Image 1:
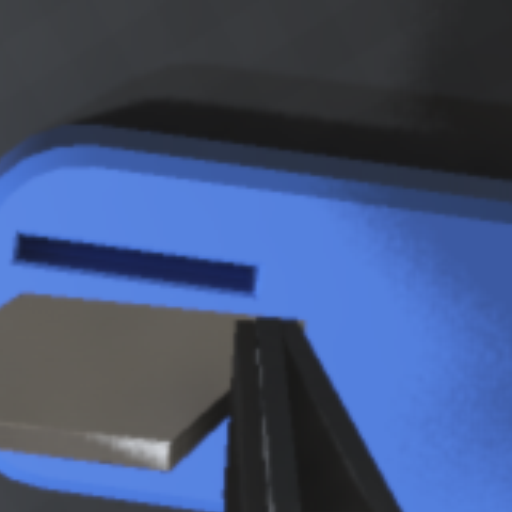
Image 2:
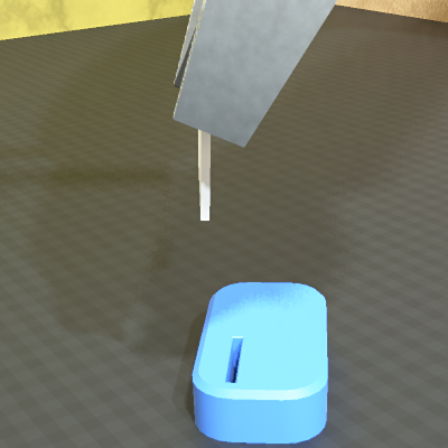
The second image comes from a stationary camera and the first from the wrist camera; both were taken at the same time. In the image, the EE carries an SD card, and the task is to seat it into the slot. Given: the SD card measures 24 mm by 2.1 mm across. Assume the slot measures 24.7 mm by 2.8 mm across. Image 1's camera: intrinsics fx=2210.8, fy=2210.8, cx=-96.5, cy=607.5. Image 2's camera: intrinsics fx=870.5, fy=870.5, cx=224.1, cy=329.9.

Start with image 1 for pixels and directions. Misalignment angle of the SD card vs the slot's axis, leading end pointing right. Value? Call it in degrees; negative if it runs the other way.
+20.9

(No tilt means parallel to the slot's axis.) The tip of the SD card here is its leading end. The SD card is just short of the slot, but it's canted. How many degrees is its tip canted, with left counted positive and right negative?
-20.9°

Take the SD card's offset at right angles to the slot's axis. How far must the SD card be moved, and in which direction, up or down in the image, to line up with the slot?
6 mm down

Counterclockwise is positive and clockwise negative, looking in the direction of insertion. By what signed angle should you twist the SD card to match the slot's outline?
-7.9°

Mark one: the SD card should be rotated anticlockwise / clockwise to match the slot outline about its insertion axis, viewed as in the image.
clockwise

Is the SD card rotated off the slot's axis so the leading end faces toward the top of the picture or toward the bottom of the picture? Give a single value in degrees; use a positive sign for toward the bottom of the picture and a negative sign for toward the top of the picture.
-2.5

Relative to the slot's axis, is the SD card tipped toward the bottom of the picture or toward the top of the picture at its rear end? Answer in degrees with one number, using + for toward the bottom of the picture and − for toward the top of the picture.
+2.5
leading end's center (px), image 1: (160,317)
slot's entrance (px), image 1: (137,264)
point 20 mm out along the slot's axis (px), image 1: (140,310)
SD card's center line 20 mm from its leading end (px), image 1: (68,388)
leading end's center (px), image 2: (203,188)
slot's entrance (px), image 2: (234,358)
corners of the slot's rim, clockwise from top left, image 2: (232,336), (242,336), (235,381), (225,381)
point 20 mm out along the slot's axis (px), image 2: (232,293)
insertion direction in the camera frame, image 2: [0.03, 0.88, 0.48]
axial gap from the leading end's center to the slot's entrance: 49 mm
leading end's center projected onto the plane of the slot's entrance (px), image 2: (211,357)
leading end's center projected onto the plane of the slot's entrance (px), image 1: (148,202)

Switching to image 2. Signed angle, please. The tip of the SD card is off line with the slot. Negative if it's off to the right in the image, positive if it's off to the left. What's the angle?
2.6°

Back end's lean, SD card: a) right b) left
a
